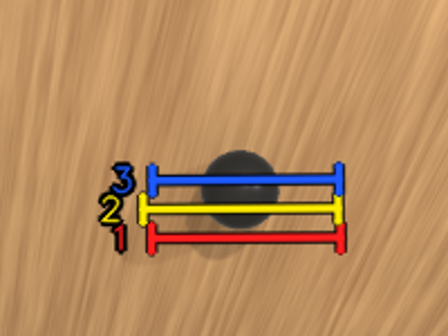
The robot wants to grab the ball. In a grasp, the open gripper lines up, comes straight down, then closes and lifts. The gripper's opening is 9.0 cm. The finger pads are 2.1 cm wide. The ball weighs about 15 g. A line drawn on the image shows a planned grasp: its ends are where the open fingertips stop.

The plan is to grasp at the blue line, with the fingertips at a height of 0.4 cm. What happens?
It's held firmly, and lifts cleanly.
